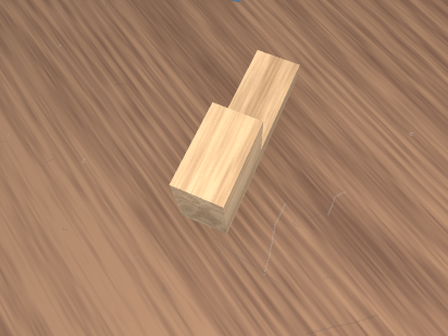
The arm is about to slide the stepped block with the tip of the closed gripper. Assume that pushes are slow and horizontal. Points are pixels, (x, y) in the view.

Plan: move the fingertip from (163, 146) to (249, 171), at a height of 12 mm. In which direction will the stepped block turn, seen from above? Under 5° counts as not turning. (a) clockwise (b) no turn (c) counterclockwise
c
